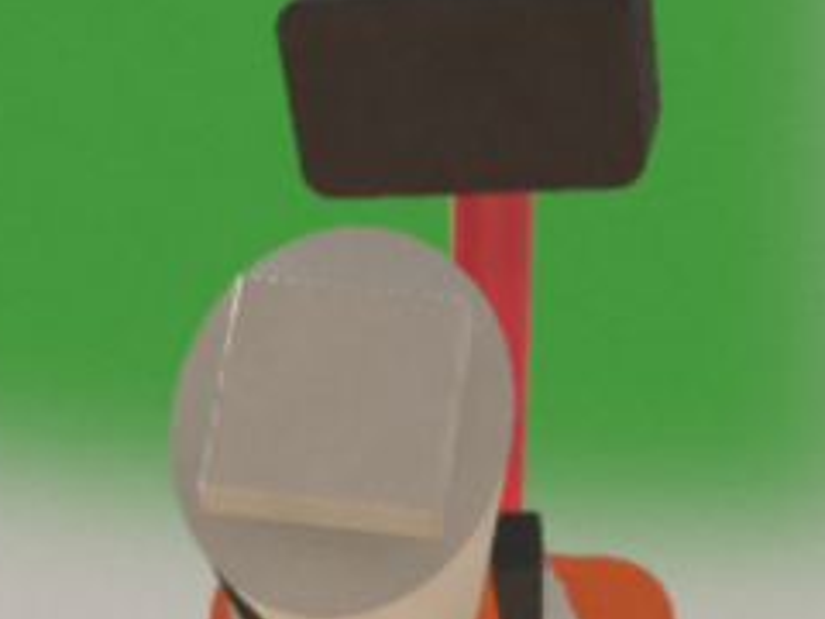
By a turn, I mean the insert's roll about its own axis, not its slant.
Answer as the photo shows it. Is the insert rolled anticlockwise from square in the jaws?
no
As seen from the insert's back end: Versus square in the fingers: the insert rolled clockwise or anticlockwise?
anticlockwise
